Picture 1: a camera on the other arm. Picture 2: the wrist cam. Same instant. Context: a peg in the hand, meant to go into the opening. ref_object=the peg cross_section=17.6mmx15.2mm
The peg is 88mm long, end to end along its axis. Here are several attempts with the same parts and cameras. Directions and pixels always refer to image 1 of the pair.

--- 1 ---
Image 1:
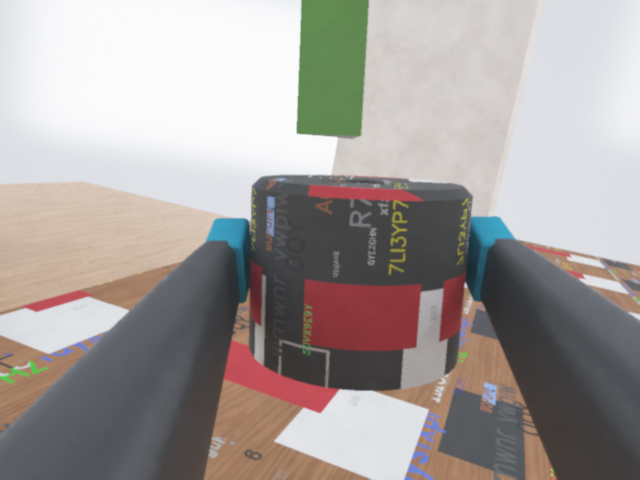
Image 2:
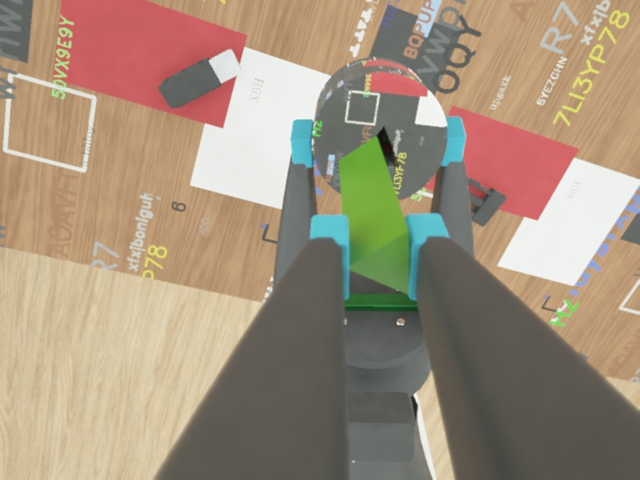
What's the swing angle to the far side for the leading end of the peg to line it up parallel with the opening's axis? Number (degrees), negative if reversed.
2
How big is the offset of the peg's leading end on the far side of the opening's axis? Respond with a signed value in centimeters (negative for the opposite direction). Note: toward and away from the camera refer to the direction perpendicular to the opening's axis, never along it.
0.1
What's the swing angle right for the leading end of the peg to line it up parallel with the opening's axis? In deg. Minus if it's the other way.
0
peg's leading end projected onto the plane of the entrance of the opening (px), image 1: [334, 180]
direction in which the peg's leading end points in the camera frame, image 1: [-0.05, 0.99, 0.15]
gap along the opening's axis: 1.1 cm

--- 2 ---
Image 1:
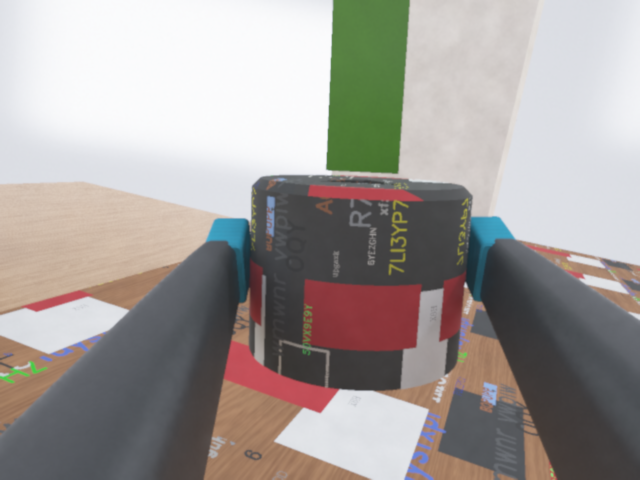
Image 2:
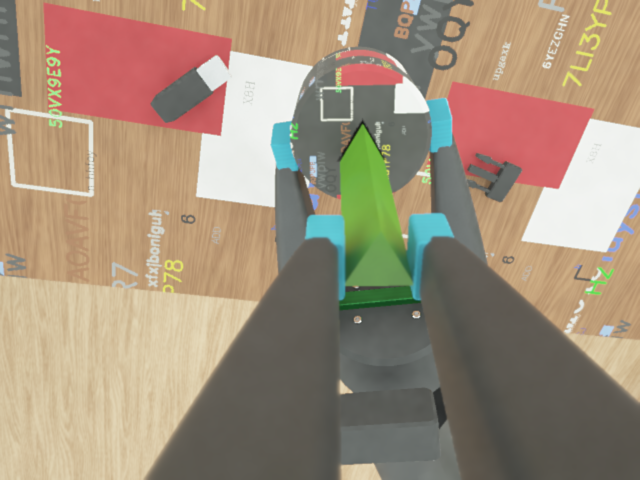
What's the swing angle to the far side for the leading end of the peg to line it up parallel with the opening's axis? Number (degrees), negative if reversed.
0
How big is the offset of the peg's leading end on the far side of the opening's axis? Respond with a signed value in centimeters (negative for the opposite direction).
0.0
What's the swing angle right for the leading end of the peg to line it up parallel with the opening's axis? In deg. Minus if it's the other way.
0
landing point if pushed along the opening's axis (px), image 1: [362, 181]
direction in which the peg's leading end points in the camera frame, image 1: [-0.04, 0.98, 0.18]
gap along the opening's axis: 0.3 cm

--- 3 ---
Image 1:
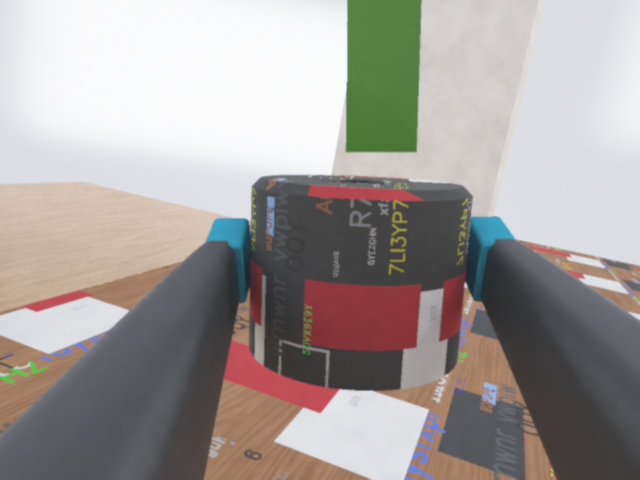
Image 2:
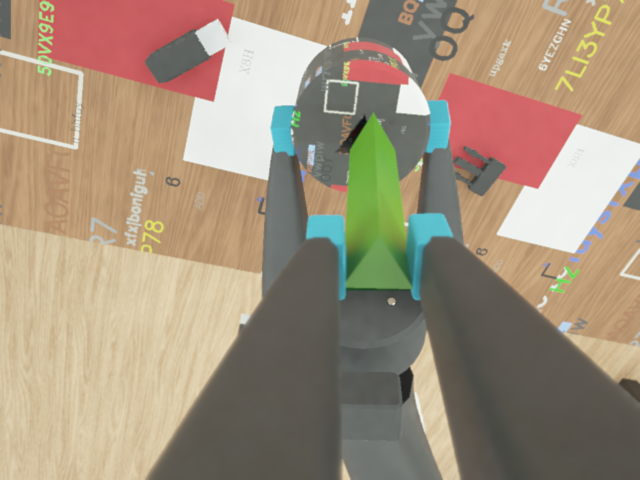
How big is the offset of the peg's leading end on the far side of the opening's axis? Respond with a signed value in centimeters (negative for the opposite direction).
0.5
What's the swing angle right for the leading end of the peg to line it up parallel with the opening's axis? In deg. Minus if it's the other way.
-2
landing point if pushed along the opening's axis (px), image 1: [377, 181]
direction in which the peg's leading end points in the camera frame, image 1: [0.00, 0.98, 0.18]
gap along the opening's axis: 0.7 cm

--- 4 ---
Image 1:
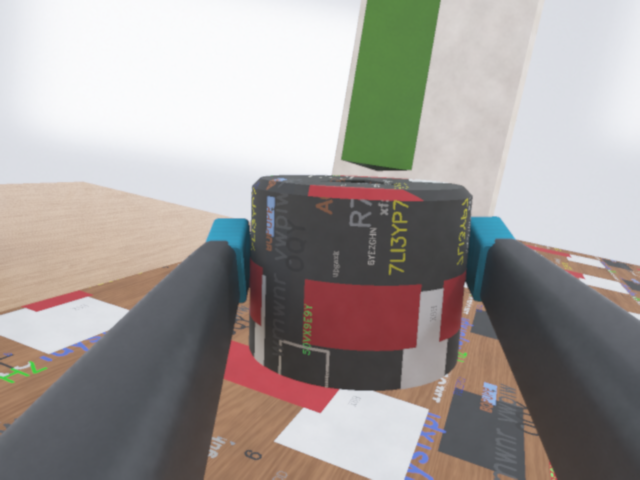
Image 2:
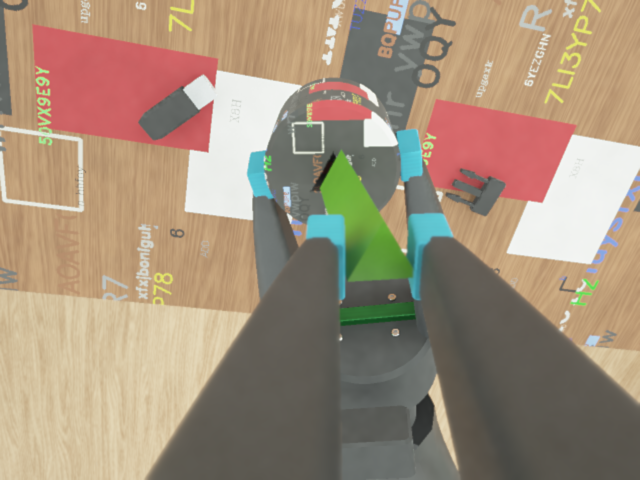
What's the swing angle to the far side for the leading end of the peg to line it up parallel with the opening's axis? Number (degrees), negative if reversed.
8
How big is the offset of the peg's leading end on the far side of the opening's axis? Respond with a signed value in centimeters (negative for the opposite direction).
0.3
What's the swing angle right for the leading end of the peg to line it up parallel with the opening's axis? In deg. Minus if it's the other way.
6
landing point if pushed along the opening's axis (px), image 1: [375, 181]
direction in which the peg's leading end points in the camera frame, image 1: [-0.16, 0.99, 0.05]
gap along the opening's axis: 0.4 cm

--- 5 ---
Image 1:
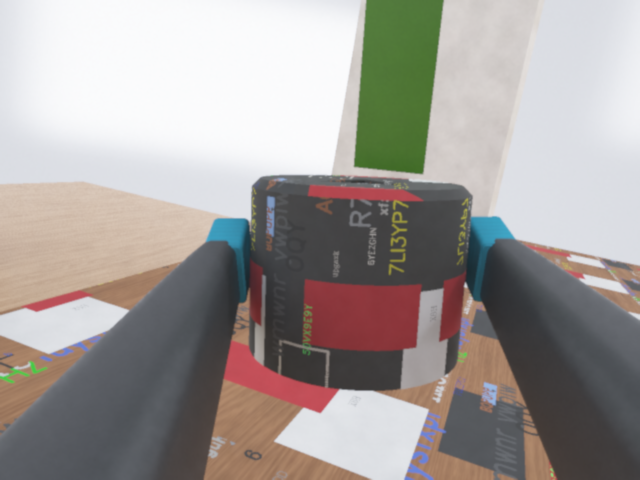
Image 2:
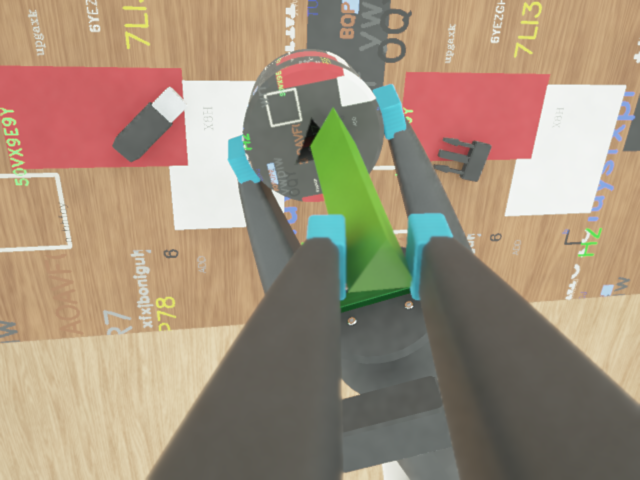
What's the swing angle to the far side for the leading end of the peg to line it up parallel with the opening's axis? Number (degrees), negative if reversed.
-8
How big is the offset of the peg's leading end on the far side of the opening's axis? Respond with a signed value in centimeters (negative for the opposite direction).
0.5
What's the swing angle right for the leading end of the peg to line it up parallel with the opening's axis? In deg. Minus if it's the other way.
2
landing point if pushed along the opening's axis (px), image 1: [390, 181]
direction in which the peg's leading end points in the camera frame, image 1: [-0.05, 0.95, 0.31]
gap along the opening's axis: 0.4 cm
